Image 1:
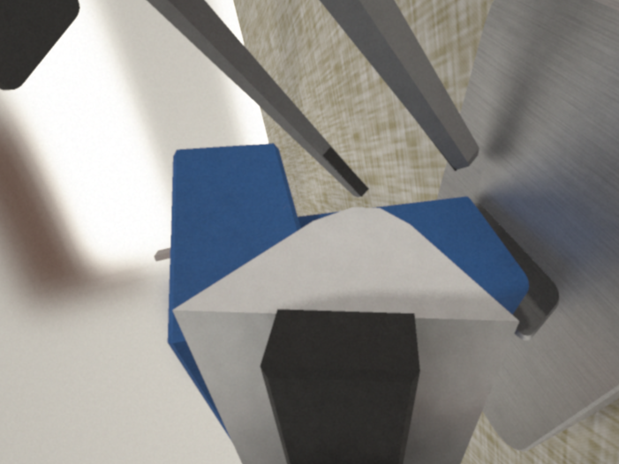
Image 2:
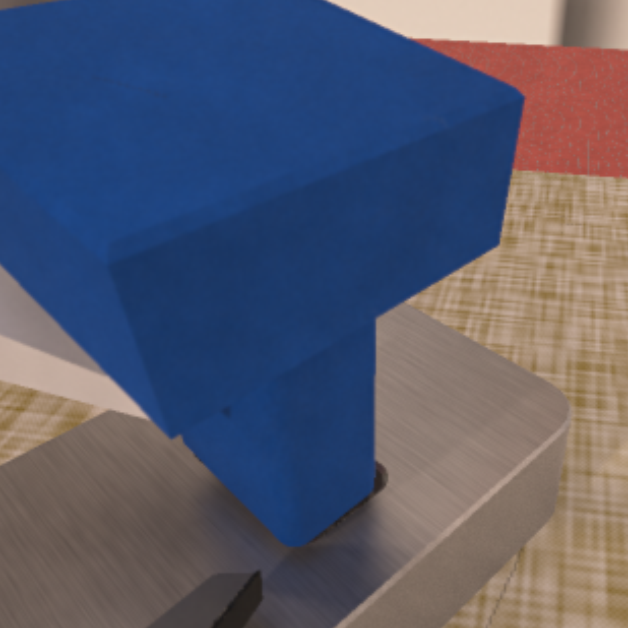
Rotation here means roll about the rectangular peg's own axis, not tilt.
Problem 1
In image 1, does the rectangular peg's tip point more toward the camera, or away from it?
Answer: Away
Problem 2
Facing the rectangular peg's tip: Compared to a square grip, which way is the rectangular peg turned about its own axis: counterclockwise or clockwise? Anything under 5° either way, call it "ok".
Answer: Counterclockwise
